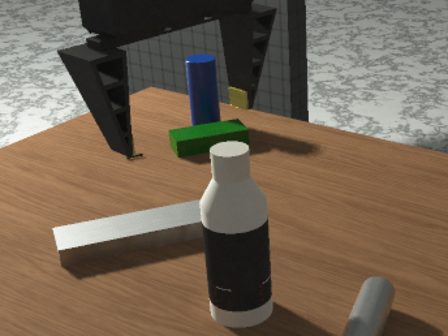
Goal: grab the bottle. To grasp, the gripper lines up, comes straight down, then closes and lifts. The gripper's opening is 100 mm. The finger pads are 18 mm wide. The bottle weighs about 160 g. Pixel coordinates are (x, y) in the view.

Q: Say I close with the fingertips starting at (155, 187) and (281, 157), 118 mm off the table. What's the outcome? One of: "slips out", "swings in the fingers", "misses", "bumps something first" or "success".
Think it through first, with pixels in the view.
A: Way in: clear.
The fingers overlap it by 21 mm from their tips.
Width at the pads: 27 mm
Once gripped, the pads press on it about 5° from head-on.
Weight: about 160 g
Center of mass: (236, 245), 8 mm horizontally from the middle of where it's gripped
The pads can hold that.
Answer: success
